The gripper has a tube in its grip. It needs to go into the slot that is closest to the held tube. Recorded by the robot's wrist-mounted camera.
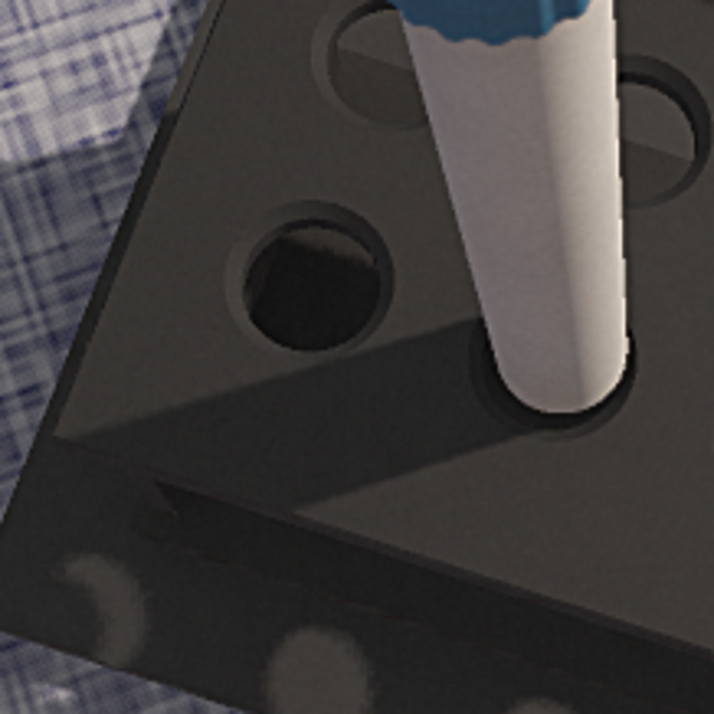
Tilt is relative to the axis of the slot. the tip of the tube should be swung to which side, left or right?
left
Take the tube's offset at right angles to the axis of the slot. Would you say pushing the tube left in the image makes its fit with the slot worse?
No
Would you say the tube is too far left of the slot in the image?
No
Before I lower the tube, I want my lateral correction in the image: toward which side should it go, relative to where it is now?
The left.
